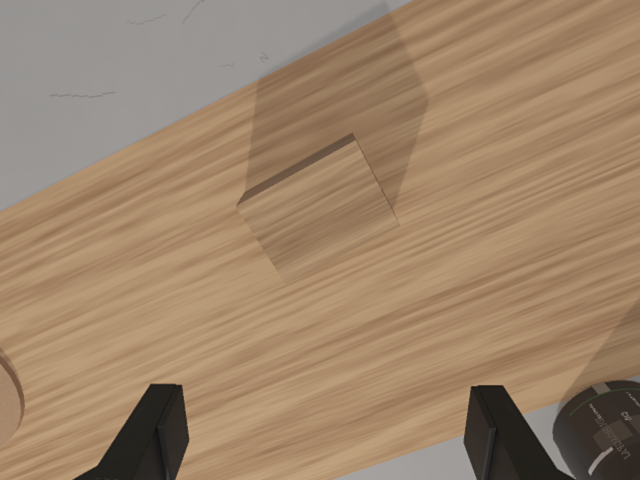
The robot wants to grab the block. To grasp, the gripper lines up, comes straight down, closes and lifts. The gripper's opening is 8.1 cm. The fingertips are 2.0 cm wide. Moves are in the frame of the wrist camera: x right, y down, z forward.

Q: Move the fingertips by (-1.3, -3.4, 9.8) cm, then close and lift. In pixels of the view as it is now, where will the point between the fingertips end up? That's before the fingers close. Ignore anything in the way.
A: (297, 272)

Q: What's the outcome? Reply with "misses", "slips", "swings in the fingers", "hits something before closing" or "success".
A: slips
